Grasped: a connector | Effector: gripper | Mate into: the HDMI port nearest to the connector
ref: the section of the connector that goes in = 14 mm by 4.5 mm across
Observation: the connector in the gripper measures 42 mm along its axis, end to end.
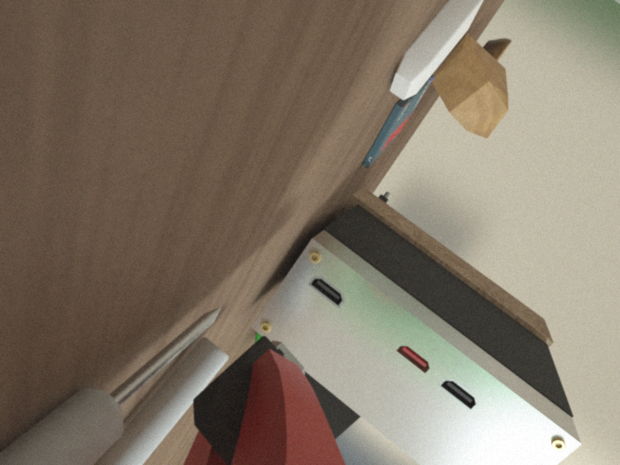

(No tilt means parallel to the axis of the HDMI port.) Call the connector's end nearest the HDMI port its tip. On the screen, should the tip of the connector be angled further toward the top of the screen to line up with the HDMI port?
Yes
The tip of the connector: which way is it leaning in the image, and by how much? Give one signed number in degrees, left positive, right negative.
2°
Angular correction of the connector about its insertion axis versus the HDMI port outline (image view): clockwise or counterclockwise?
counterclockwise
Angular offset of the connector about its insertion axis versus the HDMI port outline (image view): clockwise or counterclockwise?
clockwise
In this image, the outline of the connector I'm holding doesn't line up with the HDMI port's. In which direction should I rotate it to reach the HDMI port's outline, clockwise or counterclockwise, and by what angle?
Counterclockwise, 10°.
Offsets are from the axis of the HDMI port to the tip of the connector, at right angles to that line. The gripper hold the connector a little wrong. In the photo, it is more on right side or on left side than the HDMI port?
Right side
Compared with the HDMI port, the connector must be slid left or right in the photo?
Left
